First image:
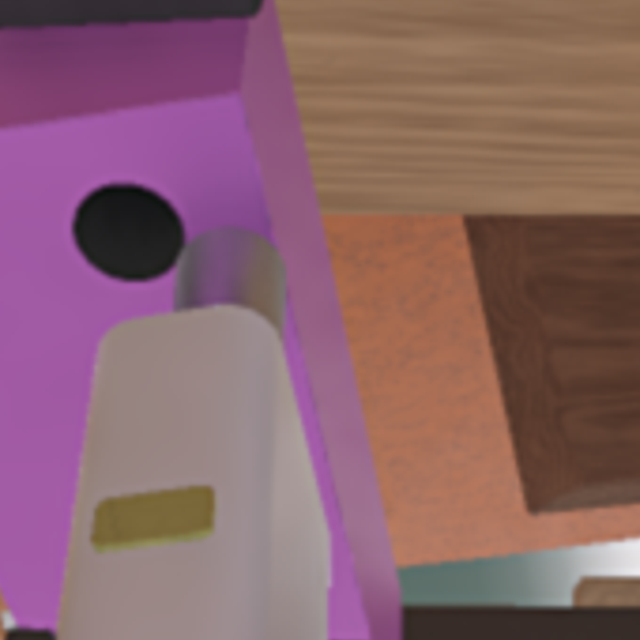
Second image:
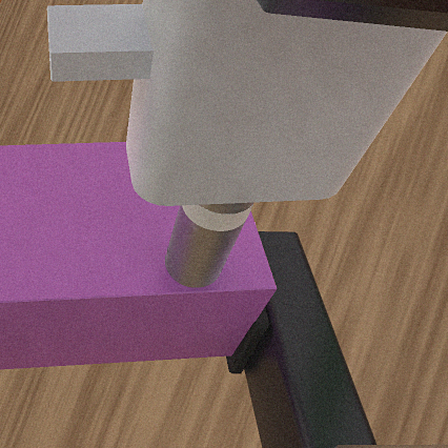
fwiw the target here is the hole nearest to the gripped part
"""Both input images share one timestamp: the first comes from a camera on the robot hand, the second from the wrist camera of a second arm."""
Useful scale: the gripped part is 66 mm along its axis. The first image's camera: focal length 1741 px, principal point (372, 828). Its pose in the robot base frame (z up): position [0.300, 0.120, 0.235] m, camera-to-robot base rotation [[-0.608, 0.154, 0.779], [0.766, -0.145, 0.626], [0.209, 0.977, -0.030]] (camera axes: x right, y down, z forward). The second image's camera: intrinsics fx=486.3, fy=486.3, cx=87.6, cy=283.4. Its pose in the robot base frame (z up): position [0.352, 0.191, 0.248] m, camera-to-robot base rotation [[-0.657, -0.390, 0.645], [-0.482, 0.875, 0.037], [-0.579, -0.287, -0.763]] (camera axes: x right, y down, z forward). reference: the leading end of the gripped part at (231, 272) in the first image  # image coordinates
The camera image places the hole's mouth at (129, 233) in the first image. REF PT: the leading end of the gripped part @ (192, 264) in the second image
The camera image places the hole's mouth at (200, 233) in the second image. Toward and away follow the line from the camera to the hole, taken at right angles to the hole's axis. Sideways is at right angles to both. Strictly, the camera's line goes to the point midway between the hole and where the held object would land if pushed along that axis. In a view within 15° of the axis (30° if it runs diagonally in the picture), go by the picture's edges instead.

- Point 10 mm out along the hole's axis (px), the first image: (111, 333)
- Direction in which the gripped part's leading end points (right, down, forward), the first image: [-0.01, -0.79, 0.62]
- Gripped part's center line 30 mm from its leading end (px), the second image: (285, 16)
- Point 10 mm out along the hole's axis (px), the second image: (219, 178)
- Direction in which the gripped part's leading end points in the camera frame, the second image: [-0.02, 0.52, 0.86]
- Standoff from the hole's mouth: 1.8 mm
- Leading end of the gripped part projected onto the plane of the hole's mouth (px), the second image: (189, 273)
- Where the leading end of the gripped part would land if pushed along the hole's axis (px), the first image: (233, 256)

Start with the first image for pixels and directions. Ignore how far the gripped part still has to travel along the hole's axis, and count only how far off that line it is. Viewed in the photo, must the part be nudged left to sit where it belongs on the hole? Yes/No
Yes

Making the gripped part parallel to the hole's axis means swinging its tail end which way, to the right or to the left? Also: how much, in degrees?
Left, 1°
